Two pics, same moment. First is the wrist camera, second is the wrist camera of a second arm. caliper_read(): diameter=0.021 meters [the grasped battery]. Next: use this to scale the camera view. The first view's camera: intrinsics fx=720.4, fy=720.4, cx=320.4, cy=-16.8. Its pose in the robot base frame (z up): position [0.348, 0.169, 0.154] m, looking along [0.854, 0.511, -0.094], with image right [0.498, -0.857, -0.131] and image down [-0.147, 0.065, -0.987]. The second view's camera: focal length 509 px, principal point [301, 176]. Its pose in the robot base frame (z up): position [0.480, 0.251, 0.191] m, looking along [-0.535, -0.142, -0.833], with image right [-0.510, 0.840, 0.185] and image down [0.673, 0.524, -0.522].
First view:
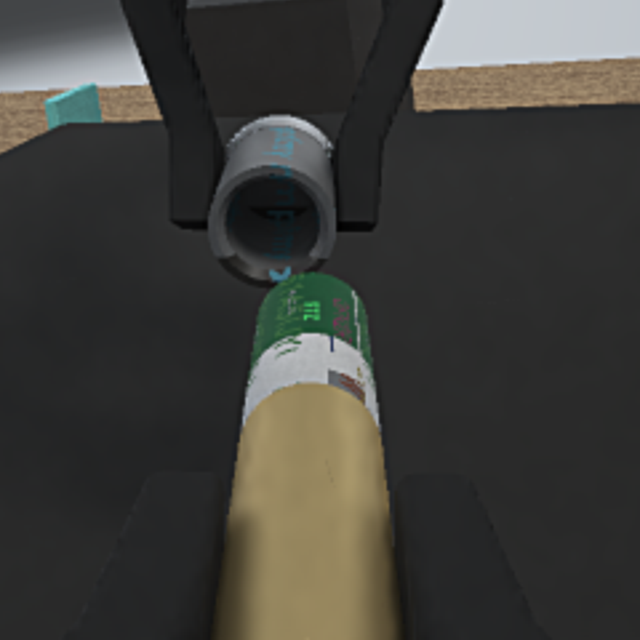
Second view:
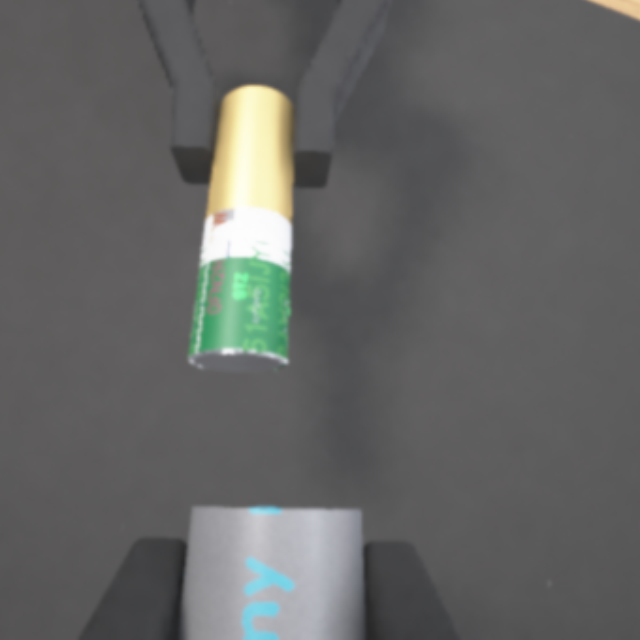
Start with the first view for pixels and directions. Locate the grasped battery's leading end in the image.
[312, 323]
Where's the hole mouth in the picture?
[272, 227]
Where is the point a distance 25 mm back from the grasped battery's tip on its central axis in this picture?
[310, 414]
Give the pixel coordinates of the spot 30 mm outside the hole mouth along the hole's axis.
[261, 298]
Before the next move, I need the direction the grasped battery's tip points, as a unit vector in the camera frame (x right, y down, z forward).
[0.00, -0.10, 0.99]
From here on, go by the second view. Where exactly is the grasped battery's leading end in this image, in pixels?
[237, 363]
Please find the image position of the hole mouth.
[276, 507]
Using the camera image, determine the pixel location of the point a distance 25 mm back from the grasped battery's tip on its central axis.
[246, 255]
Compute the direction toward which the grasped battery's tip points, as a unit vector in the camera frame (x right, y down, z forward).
[-0.01, 0.84, -0.54]
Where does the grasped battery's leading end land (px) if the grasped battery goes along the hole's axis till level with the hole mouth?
[226, 506]
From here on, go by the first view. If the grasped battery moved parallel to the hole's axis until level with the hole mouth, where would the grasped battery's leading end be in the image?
[313, 259]
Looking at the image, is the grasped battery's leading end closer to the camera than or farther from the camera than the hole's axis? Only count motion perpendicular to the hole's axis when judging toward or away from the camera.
farther
